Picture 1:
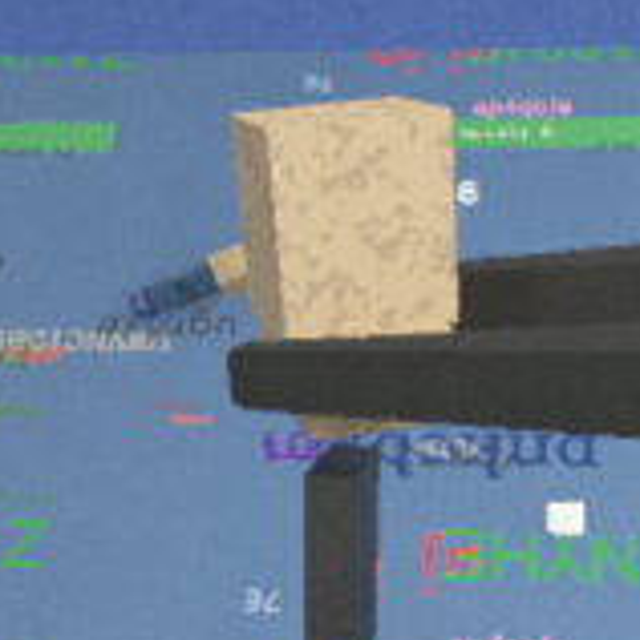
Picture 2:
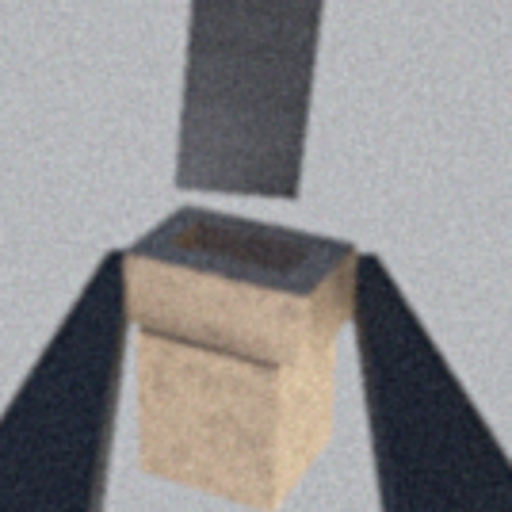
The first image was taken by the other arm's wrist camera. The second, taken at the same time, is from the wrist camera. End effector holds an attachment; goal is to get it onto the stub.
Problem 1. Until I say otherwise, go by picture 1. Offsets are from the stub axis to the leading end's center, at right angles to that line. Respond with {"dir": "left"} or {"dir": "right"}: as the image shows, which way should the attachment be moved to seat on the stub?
{"dir": "left"}

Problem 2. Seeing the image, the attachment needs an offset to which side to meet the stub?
The left

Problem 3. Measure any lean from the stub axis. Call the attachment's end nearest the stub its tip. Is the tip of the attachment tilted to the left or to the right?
The tip is tilted to the right.

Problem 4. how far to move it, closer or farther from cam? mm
farther, 2 mm

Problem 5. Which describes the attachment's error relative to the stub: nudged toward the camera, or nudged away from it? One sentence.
It's nudged toward the camera.

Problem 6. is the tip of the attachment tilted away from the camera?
yes
